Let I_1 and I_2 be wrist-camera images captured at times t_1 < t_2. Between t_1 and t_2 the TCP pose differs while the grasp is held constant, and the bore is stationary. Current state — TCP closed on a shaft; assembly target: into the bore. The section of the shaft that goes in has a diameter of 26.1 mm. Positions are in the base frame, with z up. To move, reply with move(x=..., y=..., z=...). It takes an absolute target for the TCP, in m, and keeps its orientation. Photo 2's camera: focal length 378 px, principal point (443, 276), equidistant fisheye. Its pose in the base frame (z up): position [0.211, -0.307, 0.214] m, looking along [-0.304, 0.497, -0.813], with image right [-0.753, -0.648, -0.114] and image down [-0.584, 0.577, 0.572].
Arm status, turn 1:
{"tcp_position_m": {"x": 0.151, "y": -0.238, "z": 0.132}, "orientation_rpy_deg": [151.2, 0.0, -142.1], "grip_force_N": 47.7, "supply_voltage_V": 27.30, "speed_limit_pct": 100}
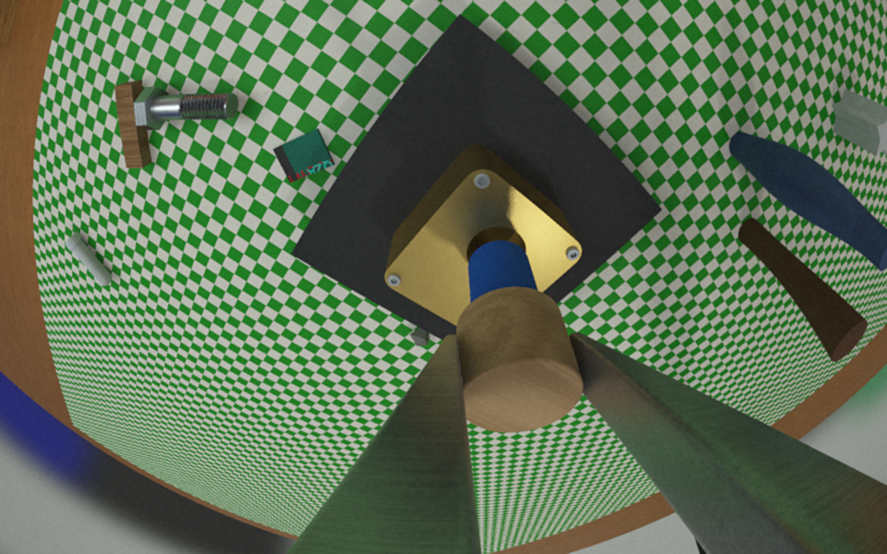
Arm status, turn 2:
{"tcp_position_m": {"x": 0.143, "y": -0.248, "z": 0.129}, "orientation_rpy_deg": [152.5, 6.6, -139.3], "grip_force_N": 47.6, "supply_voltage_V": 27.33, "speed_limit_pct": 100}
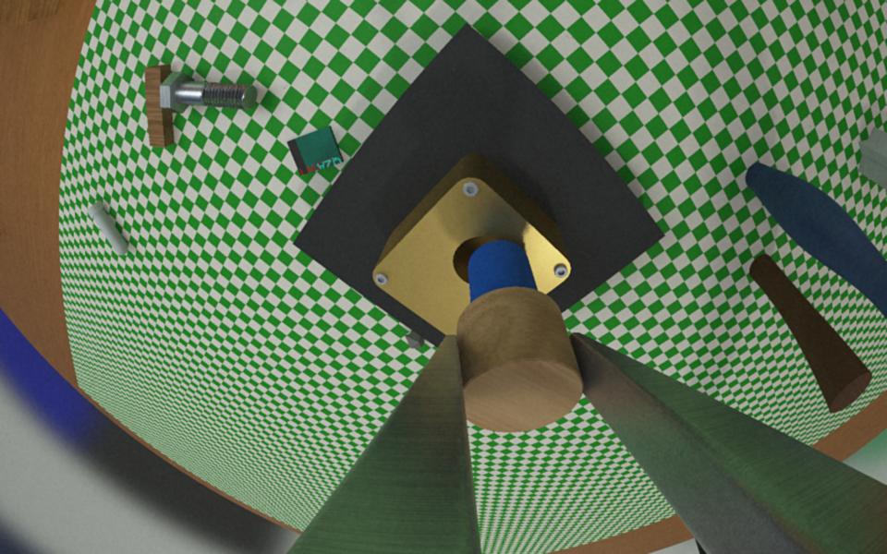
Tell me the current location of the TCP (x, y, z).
{"x": 0.143, "y": -0.248, "z": 0.129}
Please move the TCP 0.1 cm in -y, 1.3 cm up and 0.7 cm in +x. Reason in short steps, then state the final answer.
Now at {"x": 0.143, "y": -0.248, "z": 0.129}
Move by {"x": 0.007, "y": -0.001, "z": 0.013}
x: 0.143 + 0.007 = 0.150
y: -0.248 - 0.001 = -0.249
z: 0.129 + 0.013 = 0.142
Final answer: move(x=0.150, y=-0.249, z=0.142)
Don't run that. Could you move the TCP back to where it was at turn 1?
move(x=0.151, y=-0.238, z=0.132)
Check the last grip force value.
47.6 N
